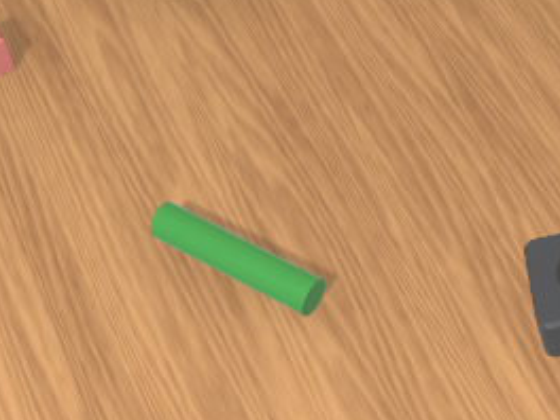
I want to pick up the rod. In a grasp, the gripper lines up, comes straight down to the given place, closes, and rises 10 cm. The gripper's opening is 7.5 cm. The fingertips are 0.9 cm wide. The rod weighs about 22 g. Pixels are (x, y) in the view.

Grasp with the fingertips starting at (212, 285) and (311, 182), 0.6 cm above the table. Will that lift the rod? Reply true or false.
true
